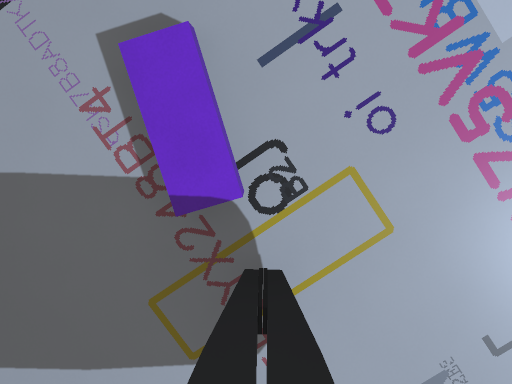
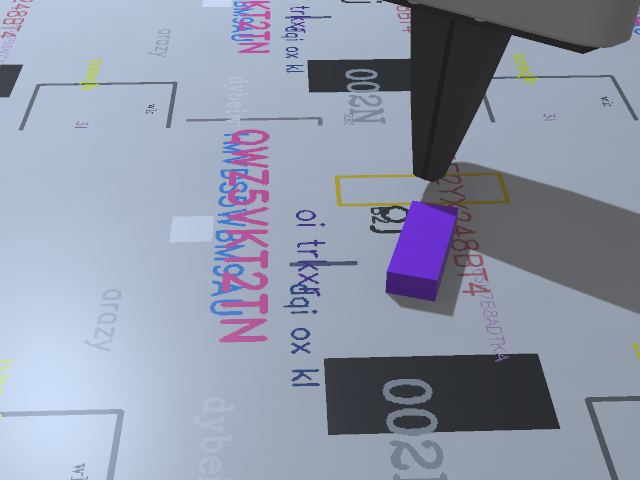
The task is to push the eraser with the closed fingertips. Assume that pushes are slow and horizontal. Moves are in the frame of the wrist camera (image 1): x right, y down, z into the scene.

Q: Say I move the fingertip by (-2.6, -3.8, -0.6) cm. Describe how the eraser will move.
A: It slides, and turns clockwise by about 15° (seen from above).
